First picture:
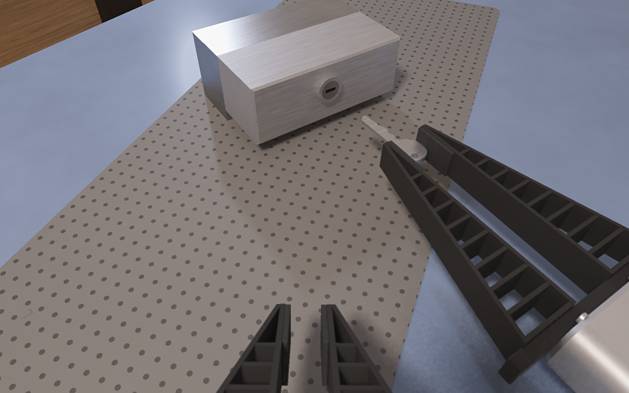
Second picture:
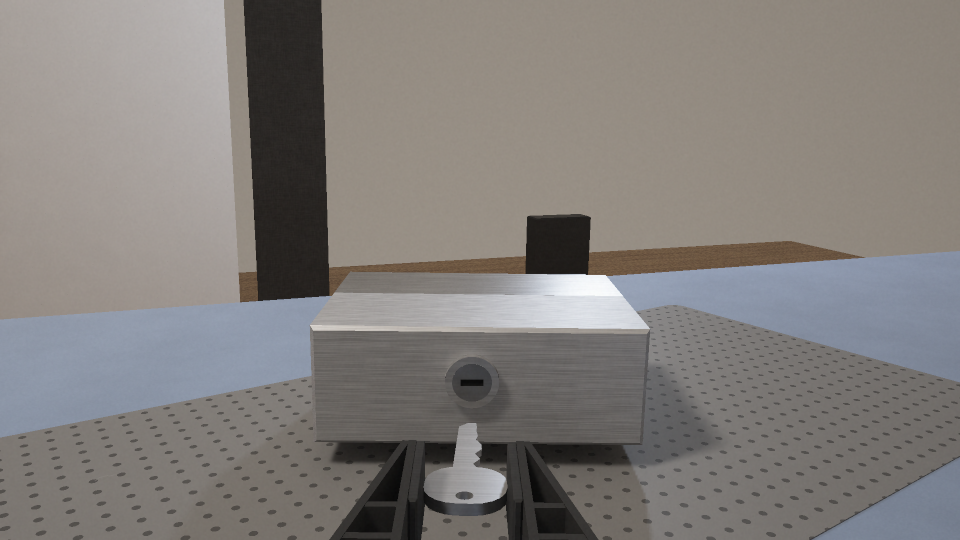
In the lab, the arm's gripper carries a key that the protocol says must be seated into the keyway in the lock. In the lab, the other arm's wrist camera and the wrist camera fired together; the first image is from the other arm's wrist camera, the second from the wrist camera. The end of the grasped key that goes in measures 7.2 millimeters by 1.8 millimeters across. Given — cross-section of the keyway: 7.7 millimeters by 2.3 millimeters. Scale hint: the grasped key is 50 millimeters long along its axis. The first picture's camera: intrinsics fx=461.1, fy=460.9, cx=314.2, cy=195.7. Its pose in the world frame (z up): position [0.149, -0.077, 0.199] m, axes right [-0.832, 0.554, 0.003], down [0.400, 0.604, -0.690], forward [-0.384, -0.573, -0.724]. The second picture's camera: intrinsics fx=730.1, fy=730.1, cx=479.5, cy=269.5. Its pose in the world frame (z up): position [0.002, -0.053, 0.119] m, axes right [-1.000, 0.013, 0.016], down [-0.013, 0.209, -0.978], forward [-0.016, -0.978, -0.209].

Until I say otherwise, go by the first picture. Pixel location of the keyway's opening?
(330, 90)
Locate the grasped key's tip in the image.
(363, 117)
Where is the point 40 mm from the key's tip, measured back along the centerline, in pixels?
(407, 152)
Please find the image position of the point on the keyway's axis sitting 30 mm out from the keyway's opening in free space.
(359, 113)
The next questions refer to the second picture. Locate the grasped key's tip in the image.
(472, 426)
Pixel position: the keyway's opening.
(472, 382)
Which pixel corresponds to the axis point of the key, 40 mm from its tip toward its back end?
(465, 489)
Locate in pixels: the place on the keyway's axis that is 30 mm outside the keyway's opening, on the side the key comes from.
(472, 419)
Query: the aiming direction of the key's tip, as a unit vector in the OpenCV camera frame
[0.03, -0.15, 0.99]
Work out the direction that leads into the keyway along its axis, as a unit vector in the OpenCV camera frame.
[-0.01, -0.21, 0.98]
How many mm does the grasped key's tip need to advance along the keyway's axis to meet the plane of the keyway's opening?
34.6 mm
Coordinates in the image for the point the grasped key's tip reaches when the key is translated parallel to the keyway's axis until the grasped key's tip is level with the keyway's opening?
(472, 382)
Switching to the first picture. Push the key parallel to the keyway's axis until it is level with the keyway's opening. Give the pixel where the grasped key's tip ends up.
(330, 89)
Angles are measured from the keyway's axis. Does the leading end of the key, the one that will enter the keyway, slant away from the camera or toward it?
away
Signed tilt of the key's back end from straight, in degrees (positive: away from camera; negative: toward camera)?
-4°
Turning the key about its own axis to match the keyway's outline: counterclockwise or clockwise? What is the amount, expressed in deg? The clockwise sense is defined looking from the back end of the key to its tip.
0 degrees
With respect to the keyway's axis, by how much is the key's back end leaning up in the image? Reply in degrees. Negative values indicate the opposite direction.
0
